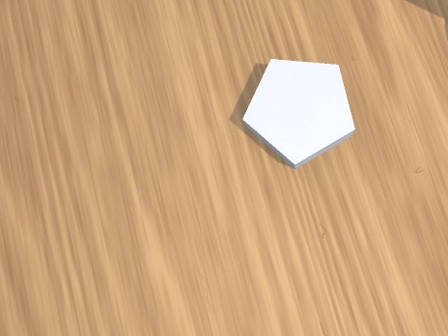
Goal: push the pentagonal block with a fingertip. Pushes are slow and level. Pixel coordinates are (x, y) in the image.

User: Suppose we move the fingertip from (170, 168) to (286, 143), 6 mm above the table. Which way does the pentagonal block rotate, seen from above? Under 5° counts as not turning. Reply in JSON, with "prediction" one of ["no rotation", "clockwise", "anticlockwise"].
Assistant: {"prediction": "anticlockwise"}
